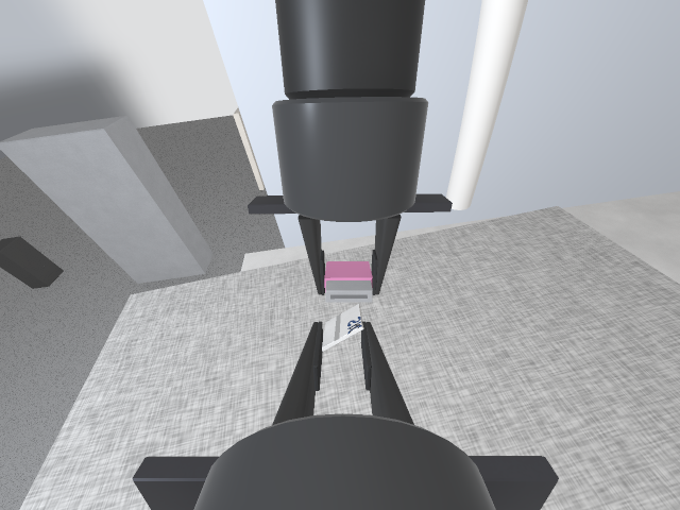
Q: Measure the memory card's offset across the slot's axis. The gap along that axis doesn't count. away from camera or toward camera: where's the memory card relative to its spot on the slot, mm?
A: away from camera, 5.0 mm

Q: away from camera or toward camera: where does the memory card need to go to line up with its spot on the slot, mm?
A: toward camera, 5.0 mm

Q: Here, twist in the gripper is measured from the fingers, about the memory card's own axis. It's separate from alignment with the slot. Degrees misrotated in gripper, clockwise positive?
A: -30°

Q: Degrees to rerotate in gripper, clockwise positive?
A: +30°

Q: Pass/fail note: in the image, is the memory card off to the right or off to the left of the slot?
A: Off to the left

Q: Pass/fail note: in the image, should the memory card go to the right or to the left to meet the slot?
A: To the right

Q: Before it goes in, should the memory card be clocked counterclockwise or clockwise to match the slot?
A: clockwise

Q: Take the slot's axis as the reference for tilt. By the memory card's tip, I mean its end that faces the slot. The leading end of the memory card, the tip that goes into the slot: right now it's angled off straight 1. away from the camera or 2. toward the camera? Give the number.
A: 1

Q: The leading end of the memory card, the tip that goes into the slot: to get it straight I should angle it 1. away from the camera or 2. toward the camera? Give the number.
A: 2

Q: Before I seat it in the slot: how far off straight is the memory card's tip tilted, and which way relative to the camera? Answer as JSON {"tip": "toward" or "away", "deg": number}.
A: {"tip": "away", "deg": 15}
